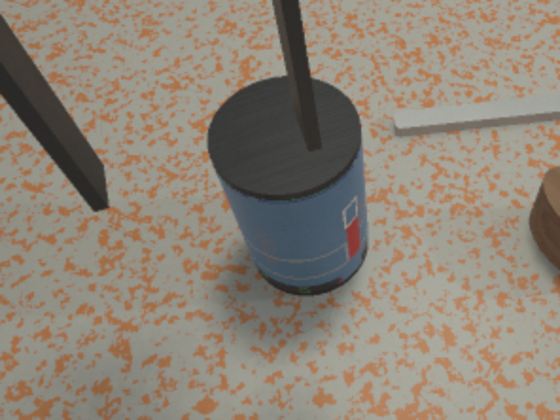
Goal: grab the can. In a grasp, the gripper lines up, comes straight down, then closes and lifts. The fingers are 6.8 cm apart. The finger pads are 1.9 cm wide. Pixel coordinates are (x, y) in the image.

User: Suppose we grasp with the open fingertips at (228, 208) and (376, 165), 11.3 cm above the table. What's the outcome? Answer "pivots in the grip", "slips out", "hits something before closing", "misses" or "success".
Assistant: misses
